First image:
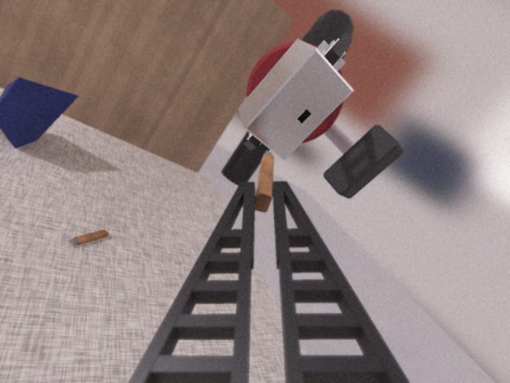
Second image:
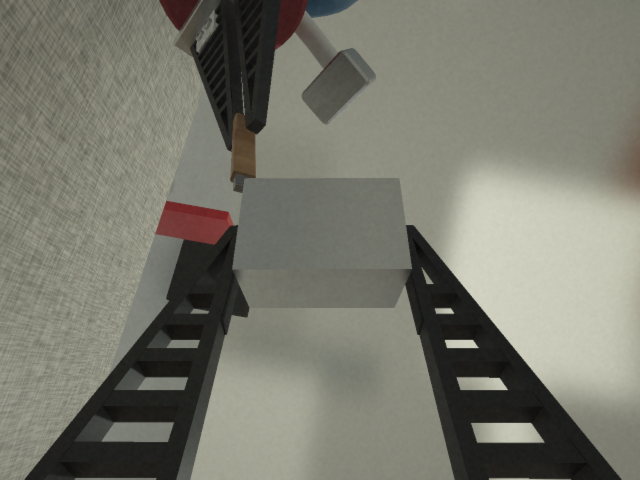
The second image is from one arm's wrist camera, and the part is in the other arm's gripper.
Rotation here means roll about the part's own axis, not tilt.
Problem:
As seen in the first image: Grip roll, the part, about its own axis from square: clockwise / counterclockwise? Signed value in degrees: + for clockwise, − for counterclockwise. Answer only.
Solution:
18

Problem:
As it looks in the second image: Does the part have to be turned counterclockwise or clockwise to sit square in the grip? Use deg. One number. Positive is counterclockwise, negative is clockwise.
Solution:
-18

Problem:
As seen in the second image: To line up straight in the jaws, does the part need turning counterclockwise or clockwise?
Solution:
clockwise

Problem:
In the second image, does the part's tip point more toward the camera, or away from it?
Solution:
toward
